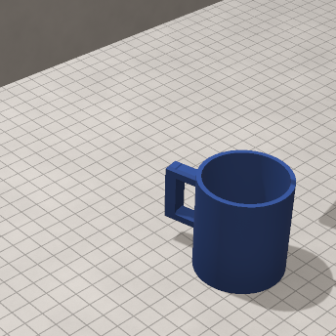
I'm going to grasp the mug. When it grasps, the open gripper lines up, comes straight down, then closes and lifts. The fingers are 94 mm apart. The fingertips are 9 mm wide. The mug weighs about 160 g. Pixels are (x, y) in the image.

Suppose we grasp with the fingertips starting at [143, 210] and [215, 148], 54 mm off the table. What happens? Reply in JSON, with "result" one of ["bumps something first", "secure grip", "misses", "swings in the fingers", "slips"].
{"result": "secure grip"}
